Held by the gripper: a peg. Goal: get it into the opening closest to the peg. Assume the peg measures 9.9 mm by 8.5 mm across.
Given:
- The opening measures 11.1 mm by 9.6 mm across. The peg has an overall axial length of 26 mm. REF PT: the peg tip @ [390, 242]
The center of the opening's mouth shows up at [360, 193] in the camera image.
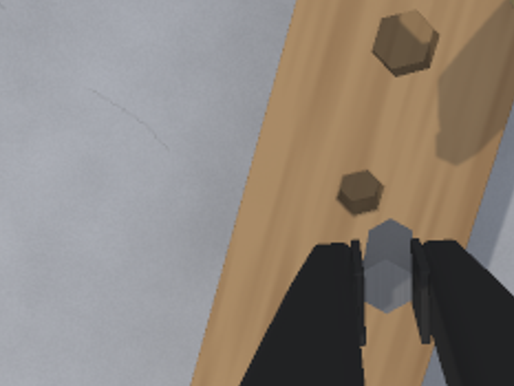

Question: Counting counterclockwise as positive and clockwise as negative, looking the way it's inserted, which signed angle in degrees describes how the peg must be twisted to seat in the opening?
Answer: -17°
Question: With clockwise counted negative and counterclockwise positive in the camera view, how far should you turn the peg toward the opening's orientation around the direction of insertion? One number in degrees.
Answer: -17°
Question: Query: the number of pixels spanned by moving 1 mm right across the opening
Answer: 4.4
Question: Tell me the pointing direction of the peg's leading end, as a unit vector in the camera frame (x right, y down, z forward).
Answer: [0.11, -0.16, 0.98]
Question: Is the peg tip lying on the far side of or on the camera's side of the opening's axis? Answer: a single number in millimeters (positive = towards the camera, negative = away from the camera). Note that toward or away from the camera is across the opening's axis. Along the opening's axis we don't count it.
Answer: -3
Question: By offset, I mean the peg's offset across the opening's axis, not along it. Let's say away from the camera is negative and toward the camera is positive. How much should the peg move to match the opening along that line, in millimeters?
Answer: +3 mm
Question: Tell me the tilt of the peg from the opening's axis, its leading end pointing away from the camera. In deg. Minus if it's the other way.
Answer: 3
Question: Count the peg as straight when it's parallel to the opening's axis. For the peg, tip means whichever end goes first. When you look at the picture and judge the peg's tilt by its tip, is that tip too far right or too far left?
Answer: The tip is too far right.
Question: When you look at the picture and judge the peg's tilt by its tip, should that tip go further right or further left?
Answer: The tip should go further left.
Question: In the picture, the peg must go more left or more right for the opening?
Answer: More left
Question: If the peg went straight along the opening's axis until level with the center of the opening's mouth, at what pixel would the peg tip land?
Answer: [381, 202]
